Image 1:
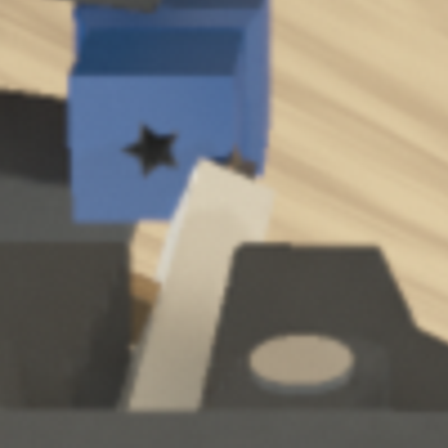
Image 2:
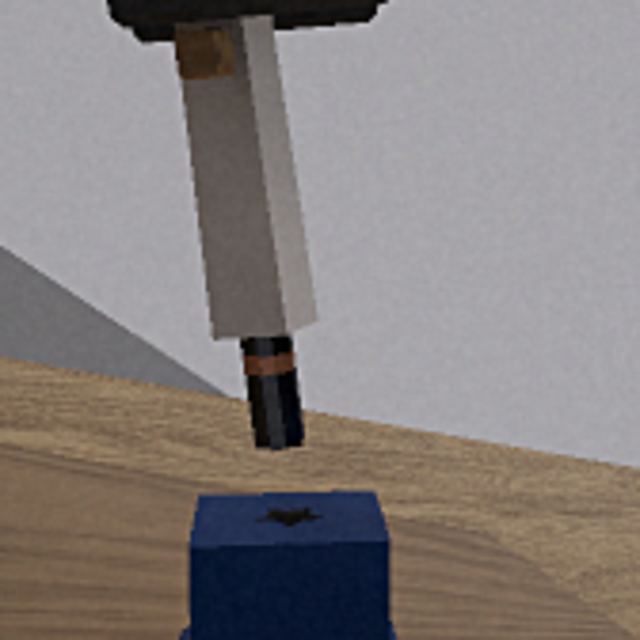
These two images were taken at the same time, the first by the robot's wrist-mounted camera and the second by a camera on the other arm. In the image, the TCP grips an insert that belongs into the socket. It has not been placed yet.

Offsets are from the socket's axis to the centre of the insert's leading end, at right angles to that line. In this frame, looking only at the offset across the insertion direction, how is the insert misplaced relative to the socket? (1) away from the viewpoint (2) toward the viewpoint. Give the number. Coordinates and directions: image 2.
1
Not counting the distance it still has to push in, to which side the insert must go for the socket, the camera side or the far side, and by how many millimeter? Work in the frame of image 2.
To the camera side, 7 mm.
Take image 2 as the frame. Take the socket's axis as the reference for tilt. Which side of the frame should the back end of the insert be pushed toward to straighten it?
Right
